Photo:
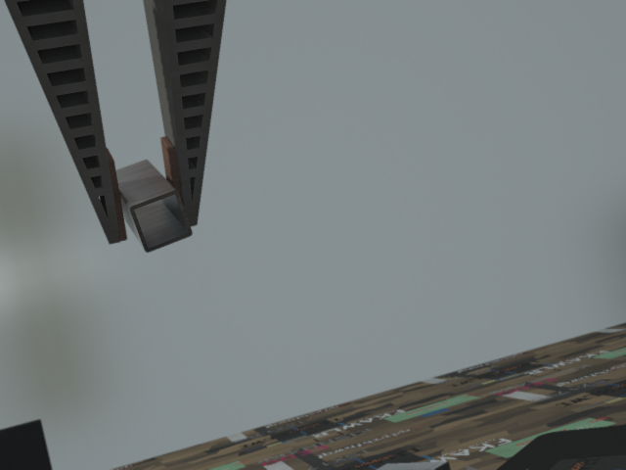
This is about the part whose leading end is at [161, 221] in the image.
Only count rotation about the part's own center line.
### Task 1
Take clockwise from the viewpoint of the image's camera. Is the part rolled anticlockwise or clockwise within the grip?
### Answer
anticlockwise

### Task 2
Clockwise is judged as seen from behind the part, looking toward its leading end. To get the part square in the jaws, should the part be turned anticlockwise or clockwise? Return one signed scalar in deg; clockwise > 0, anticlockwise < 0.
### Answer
-9

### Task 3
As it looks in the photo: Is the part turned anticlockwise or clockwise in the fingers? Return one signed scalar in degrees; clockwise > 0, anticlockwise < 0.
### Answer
-9
